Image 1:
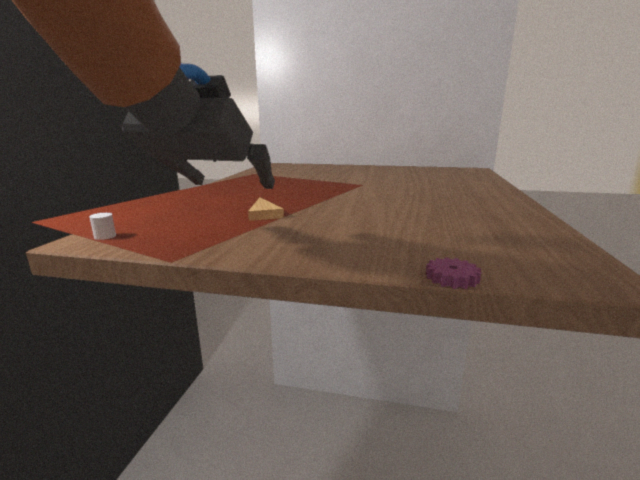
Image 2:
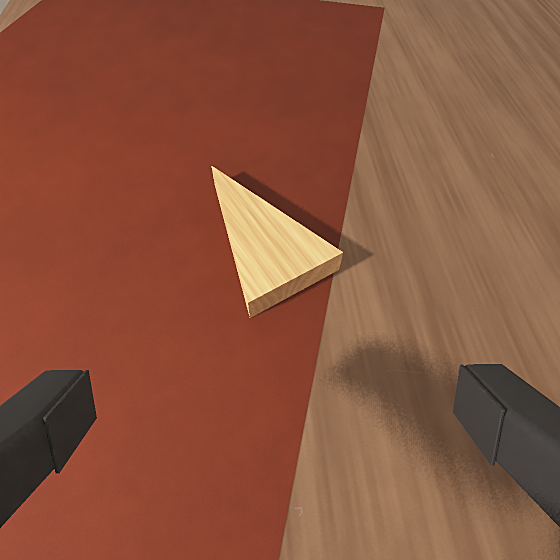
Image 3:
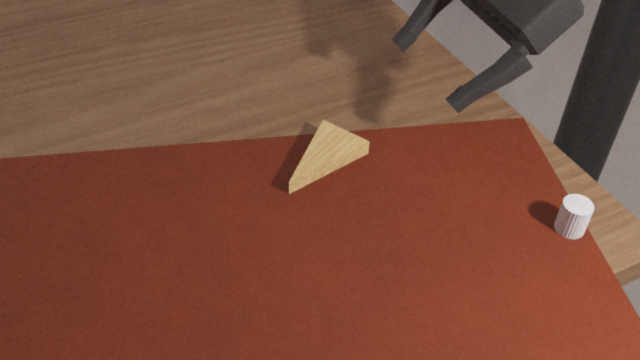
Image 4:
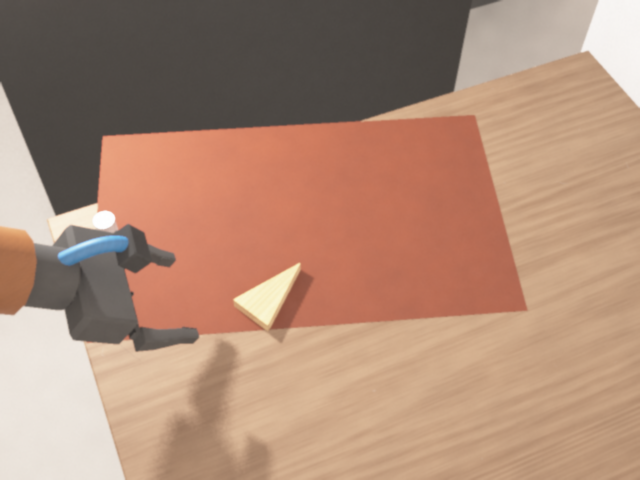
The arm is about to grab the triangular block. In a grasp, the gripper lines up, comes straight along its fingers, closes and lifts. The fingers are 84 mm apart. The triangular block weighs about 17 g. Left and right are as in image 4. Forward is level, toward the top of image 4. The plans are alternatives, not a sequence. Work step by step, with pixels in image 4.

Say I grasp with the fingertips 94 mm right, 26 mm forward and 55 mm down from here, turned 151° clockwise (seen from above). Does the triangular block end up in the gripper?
Open fingertips: (250, 281) and (307, 326)
Their height above the table: 9 mm
Way in: clear.
The fingers overlap it by 15 mm from their tips.
Width at the pads: 33 mm
Once gripped, the pads press on it about 20° from head-on.
Weight: about 17 g
Center of mass: (267, 298)
The pads can hold that.
Answer: Yes

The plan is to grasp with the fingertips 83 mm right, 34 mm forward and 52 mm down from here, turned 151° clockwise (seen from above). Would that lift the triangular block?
Open fingertips: (240, 273) and (296, 317)
Their height above the table: 12 mm
Way in: clear.
The fingers overlap it by 11 mm from their tips.
Width at the pads: 32 mm
Once gripped, the pads press on it about 20° from head-on.
Weight: about 17 g
Center of mass: (267, 298)
The pads can hold that.
Answer: Yes.

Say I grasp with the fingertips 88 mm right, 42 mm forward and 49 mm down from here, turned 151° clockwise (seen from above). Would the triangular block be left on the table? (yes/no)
Open fingertips: (245, 266) and (302, 310)
Their height above the table: 15 mm
Way in: clear.
The fingers overlap it by 6 mm from their tips.
Width at the pads: 25 mm
Once gripped, the pads press on it about 20° from head-on.
Weight: about 17 g
Center of mass: (267, 298)
The pads can hold that.
Answer: no
